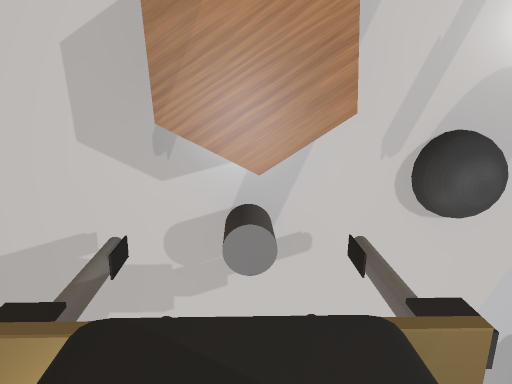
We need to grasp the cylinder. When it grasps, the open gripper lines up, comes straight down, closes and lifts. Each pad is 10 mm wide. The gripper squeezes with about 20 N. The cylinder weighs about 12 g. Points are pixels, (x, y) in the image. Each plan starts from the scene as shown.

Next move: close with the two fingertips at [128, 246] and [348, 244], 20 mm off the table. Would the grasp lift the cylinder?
Yes.

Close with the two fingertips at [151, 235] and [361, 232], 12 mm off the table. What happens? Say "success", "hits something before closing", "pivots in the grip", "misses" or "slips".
success
